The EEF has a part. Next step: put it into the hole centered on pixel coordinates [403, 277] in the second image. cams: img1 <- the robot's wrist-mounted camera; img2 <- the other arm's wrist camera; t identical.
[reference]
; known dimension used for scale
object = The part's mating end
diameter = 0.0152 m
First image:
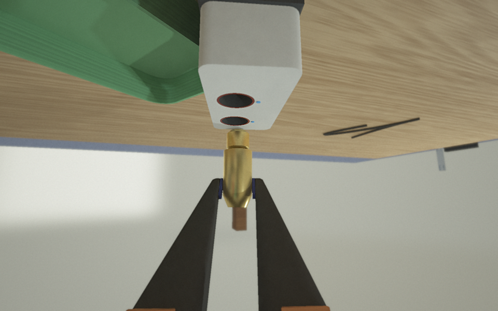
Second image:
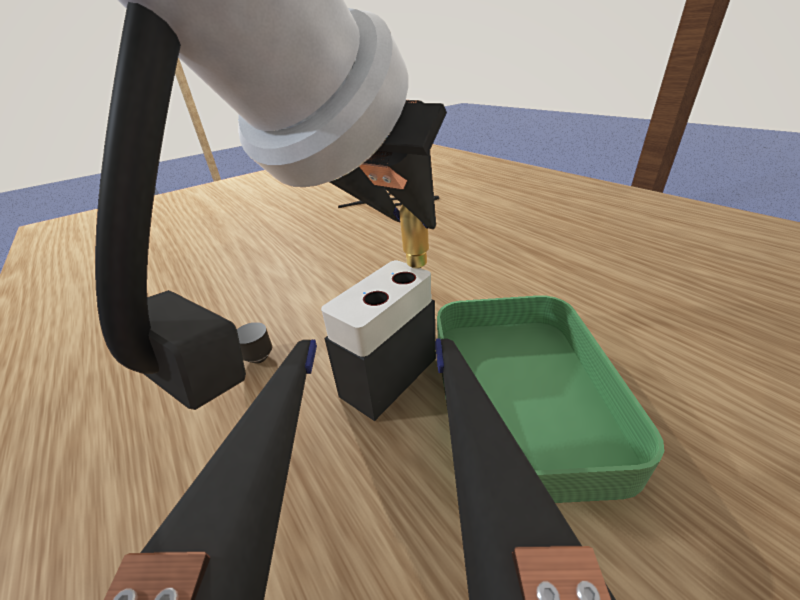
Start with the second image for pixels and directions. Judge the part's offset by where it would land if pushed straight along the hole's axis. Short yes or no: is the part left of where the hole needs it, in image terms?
No

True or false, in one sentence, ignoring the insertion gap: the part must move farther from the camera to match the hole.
False, it must not move farther from the camera.

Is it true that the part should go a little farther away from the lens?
No
